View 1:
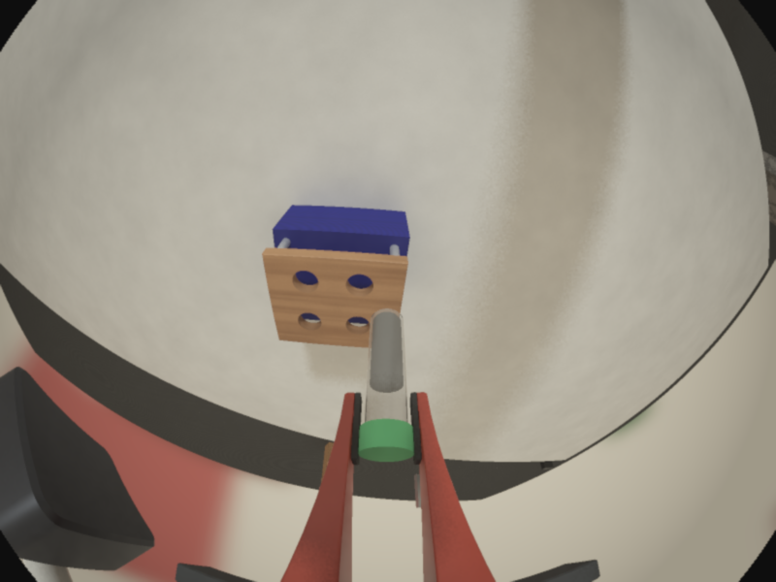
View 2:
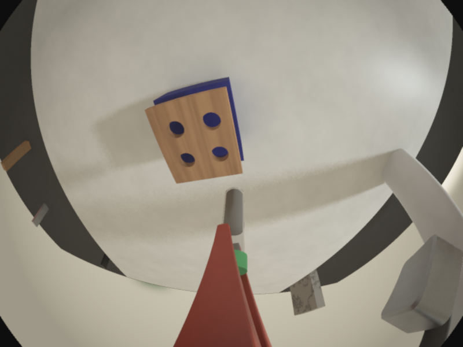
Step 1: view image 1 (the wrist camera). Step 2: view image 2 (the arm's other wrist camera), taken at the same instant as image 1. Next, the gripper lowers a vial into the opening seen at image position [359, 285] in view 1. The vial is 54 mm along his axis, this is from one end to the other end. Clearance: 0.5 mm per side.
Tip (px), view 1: (387, 319)
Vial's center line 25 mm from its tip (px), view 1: (386, 372)
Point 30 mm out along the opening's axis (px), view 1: (354, 327)
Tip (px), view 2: (234, 193)
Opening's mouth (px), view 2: (219, 154)
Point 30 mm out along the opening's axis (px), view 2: (217, 177)
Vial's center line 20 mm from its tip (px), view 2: (233, 216)
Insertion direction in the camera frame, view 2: [-0.01, -0.60, 0.80]
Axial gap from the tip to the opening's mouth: 33 mm
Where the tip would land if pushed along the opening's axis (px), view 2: (233, 165)
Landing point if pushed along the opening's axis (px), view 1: (386, 272)
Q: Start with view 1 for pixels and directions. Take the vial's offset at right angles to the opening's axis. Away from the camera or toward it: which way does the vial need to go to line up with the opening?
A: away
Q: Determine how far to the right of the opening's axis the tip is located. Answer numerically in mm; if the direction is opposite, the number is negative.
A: 13
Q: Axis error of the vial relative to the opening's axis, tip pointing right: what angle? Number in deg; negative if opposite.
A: 0.5
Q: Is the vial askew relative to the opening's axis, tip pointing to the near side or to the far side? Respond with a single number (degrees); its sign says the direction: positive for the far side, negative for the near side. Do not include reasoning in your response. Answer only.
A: -3.1
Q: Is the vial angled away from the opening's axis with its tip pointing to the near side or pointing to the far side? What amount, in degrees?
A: Near side, 3.1°
